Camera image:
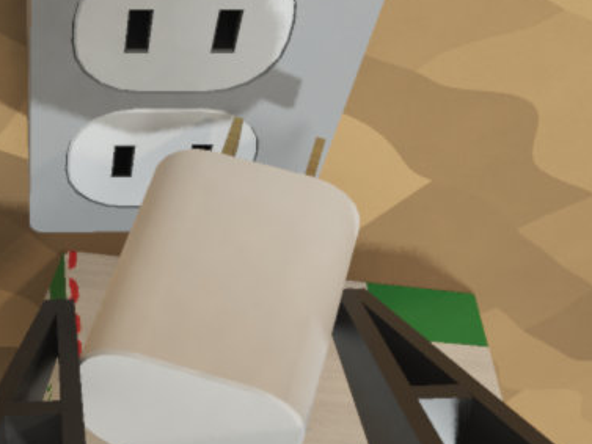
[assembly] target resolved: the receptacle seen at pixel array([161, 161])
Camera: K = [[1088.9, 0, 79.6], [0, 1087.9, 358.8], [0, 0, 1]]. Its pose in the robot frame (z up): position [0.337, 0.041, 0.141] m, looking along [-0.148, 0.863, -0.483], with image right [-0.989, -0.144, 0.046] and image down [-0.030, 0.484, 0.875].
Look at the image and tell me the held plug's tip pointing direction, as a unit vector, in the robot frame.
[-0.37, 0.00, -0.93]

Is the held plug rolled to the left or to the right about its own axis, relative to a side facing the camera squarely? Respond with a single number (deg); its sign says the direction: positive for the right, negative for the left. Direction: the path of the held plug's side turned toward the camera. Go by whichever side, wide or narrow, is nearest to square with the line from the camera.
-4

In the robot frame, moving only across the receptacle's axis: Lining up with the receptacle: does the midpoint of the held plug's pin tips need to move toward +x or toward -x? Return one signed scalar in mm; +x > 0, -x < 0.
15

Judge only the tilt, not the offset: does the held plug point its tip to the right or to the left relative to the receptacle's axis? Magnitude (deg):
20 degrees right

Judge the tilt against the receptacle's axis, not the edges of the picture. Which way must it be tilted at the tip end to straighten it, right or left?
left

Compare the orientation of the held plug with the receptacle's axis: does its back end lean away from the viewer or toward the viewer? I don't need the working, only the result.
toward

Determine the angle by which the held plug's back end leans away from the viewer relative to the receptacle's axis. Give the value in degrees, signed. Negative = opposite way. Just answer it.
-8

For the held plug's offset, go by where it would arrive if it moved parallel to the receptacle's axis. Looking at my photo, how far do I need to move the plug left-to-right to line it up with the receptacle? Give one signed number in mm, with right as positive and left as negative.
-19 mm

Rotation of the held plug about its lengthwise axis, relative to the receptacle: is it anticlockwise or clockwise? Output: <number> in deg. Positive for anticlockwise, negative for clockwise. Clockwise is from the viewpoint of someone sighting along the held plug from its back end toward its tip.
2

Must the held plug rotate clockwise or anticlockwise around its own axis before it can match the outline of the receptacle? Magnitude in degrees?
2 degrees clockwise

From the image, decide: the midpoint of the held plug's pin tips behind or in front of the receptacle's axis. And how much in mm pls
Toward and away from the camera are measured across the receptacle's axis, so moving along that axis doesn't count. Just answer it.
8 mm in front

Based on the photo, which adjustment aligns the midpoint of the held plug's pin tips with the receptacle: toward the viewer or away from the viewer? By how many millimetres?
8 mm away

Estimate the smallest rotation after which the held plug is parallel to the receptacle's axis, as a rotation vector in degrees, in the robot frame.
[0, -22, 0]
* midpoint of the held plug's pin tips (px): (277, 140)
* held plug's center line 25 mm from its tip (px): (236, 263)
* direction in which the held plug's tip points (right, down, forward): [0.32, -0.80, 0.50]
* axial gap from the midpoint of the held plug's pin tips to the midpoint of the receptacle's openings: 6 mm
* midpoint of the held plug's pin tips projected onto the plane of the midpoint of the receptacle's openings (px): (271, 108)
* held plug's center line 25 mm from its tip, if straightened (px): (300, 276)
